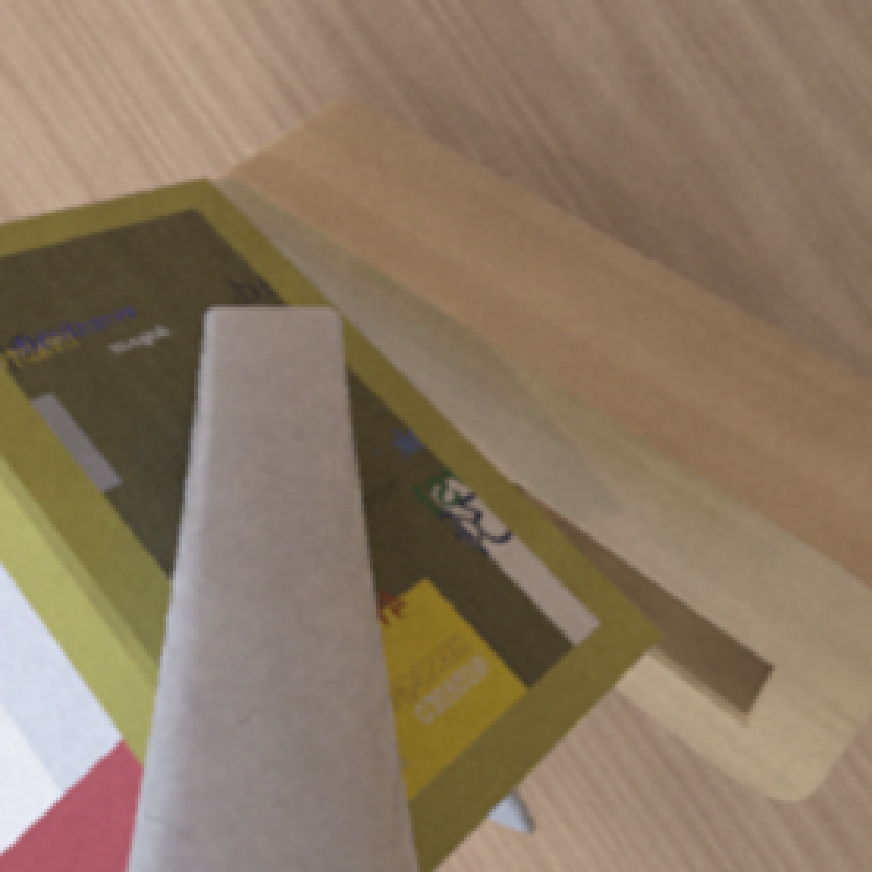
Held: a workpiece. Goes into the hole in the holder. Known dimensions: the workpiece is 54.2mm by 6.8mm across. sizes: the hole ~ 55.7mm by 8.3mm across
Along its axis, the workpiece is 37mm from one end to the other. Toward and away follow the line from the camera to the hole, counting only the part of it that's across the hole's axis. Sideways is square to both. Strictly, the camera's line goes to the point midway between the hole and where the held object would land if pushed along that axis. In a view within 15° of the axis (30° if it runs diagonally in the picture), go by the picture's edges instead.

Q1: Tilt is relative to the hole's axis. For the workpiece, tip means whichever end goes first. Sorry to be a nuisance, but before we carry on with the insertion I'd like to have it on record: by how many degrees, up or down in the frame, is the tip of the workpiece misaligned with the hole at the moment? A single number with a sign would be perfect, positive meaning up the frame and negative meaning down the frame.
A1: -9°
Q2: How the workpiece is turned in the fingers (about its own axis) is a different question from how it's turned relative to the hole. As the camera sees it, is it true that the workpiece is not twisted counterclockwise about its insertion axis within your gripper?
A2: Yes
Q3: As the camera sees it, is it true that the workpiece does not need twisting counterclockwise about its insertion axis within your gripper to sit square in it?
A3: No
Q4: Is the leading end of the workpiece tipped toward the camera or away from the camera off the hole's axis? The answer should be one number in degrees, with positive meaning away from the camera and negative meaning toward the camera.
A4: 19
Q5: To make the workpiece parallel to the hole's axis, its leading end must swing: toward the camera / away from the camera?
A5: Toward
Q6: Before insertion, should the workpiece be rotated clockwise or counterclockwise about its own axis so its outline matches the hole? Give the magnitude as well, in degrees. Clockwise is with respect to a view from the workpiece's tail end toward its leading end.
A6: Counterclockwise, 11°
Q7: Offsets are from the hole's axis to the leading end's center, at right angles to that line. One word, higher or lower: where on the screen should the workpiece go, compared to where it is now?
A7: lower
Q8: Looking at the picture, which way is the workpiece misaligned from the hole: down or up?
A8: Up
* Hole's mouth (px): (467, 484)
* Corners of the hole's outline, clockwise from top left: (247, 296), (772, 670), (743, 721), (248, 351)
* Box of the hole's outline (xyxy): [247, 296, 772, 721]
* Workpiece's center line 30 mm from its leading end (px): (125, 536)
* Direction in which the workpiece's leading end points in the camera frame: [0.67, -0.16, 0.72]
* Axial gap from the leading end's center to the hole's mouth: 3.9 mm
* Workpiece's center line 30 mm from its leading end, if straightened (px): (124, 642)
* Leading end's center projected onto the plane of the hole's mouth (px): (421, 376)
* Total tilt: 20°
